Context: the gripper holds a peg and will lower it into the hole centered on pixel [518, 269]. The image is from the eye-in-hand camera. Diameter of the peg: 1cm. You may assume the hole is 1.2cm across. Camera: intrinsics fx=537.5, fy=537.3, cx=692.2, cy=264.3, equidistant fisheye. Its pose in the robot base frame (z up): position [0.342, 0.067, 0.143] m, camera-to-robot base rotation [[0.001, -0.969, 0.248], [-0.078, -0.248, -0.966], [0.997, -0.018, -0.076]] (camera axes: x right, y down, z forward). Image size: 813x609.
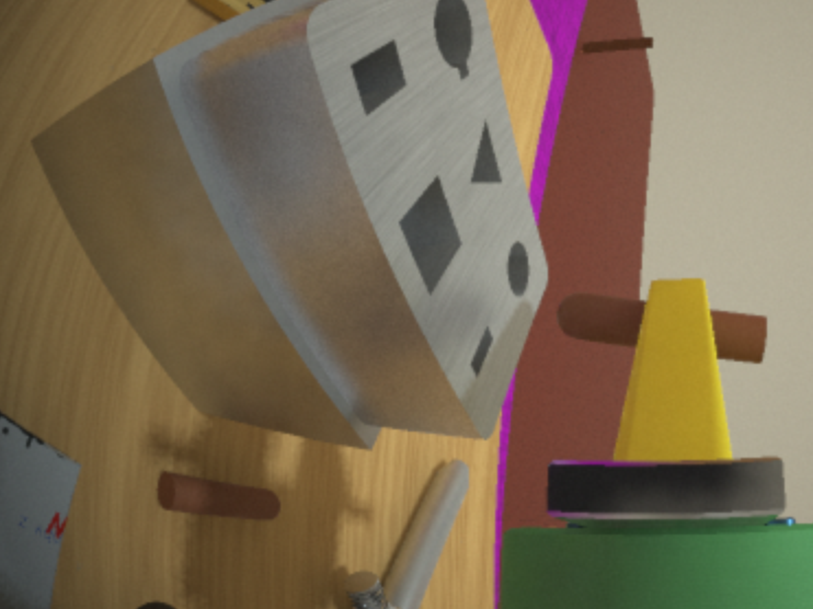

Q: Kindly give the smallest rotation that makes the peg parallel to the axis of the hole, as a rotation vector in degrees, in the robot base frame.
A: [-4, 7, 0]
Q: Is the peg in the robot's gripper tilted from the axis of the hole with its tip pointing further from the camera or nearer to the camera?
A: Nearer
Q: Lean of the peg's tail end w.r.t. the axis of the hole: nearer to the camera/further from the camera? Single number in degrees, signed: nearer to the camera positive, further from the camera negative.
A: -3
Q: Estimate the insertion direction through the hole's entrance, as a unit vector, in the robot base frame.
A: [0.00, 0.00, -1.00]
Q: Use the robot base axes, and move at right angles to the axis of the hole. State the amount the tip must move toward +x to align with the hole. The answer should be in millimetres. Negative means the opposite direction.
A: 8.9
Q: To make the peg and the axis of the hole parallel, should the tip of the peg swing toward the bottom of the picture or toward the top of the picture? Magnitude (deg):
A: 8° down
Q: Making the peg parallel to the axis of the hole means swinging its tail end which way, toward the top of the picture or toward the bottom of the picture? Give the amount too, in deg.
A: 8° up
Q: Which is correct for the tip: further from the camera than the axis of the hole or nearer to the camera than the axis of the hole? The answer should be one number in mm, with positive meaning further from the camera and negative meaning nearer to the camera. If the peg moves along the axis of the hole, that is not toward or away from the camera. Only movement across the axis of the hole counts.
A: 1.1
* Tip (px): [558, 312]
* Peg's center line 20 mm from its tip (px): [650, 325]
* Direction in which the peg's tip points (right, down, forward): [-0.99, -0.13, 0.03]
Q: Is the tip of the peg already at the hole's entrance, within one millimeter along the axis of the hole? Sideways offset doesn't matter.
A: No
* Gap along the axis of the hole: 8.6 mm
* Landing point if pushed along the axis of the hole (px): [521, 312]
